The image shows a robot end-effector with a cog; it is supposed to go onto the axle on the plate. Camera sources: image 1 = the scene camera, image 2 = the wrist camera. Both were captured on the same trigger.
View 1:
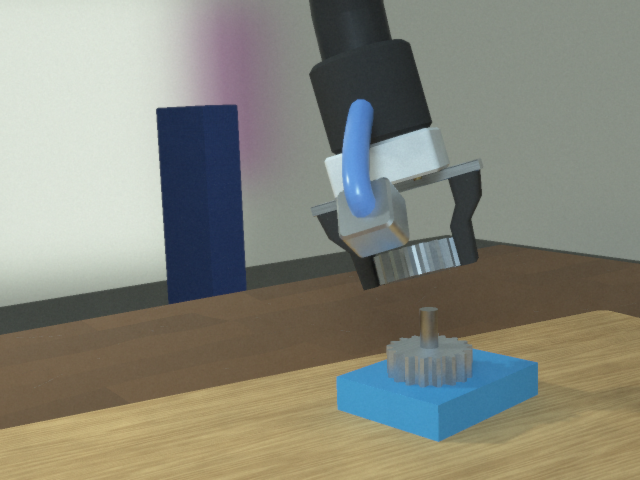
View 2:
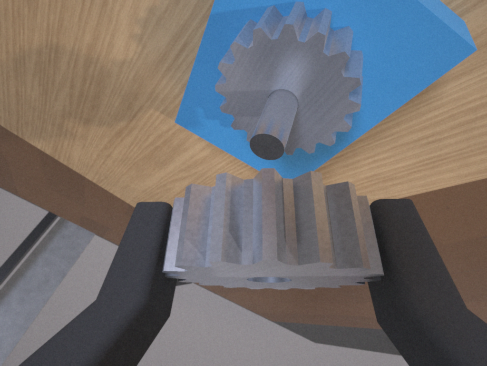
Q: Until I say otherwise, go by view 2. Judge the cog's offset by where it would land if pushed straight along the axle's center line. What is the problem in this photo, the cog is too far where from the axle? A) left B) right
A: B

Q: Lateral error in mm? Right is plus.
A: 6.3 mm

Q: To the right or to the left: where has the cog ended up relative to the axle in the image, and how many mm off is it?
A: To the right, 6.3 mm

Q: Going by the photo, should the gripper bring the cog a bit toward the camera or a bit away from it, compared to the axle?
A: A bit toward the camera, 5.3 mm.

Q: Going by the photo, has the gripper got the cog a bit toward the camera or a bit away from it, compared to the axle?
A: A bit away from the camera, 5.3 mm.

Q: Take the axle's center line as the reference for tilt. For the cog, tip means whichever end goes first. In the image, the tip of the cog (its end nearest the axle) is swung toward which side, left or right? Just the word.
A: left

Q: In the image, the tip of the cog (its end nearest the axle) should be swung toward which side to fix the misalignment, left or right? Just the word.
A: right

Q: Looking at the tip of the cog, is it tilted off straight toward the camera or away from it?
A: Toward
